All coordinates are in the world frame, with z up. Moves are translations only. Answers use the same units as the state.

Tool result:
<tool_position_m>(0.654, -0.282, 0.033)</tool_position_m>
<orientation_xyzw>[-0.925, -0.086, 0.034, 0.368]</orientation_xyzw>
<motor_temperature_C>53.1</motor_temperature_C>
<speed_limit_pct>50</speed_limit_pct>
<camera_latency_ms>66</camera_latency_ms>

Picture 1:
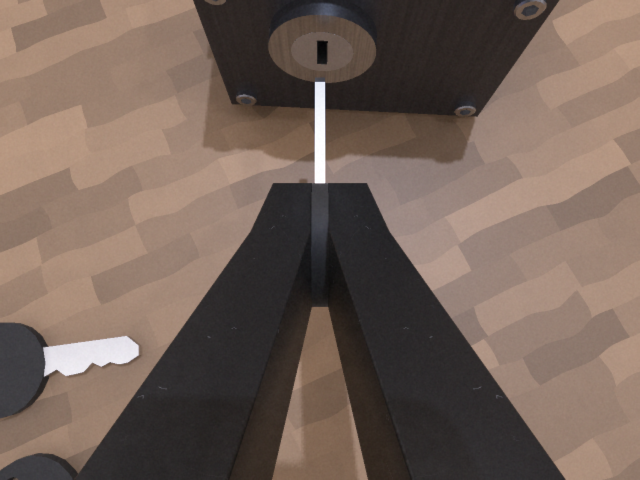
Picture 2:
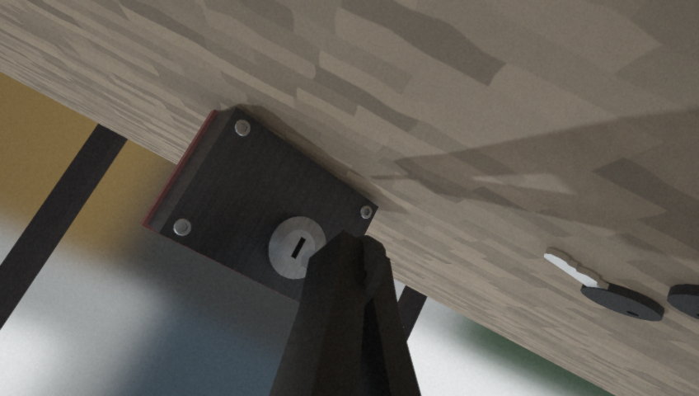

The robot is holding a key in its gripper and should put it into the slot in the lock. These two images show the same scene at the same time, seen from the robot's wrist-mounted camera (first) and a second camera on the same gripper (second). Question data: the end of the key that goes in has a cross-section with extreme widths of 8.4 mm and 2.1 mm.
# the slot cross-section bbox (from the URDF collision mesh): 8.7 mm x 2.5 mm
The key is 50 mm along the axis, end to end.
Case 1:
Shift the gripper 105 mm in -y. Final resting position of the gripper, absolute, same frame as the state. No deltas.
(0.654, -0.387, 0.033)
